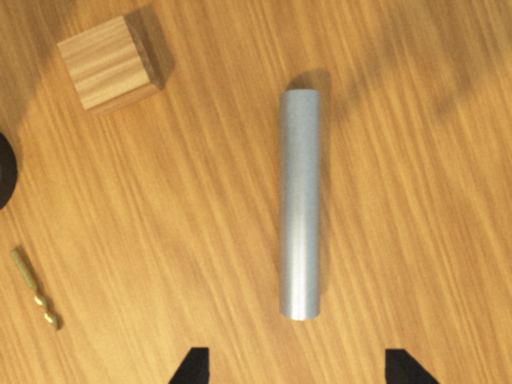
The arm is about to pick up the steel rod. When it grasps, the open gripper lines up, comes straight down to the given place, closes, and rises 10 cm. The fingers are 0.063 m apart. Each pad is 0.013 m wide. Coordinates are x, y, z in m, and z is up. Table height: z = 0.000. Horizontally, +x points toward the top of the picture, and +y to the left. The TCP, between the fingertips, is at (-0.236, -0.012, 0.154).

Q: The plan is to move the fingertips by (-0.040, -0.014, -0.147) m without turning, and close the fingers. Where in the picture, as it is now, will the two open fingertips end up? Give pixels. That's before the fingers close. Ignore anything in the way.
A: (258, 306) and (335, 306)

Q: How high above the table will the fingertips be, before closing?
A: 0.007 m

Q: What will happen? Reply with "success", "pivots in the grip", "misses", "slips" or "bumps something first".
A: pivots in the grip
